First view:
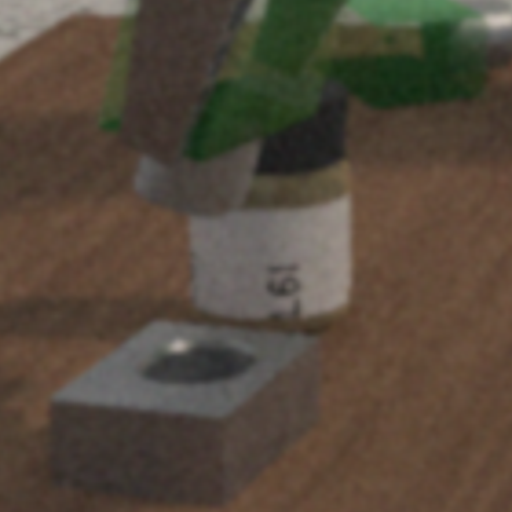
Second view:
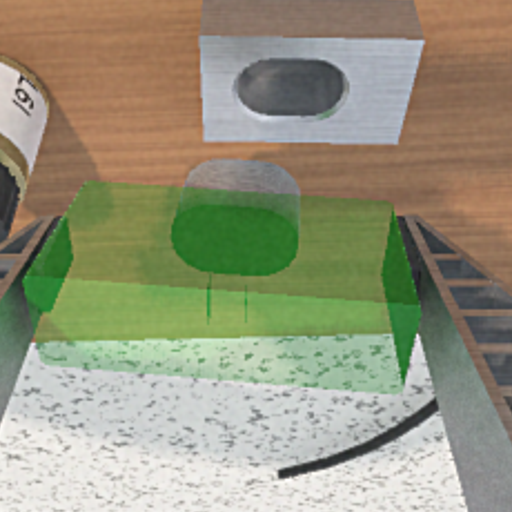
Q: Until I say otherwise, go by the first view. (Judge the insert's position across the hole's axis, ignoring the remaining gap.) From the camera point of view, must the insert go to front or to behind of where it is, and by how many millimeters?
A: To front, 12 mm
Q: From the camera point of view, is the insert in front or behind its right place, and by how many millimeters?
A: Behind, 12 mm
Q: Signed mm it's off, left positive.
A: 2 mm
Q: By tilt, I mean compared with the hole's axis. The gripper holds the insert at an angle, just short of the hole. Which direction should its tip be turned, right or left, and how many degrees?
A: Right, 15 degrees
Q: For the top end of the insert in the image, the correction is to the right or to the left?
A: left
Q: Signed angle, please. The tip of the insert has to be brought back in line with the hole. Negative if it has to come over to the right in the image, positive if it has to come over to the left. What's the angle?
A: -15°
